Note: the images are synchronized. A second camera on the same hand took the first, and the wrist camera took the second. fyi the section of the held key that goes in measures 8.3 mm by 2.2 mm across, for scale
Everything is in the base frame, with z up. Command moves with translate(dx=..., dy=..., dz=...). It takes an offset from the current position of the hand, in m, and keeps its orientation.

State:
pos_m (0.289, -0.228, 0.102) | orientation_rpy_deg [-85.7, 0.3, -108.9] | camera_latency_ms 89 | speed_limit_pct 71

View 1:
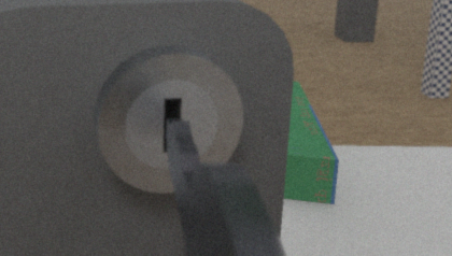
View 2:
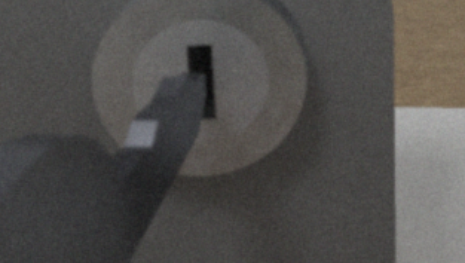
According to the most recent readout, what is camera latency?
89 ms
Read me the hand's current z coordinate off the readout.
0.102 m
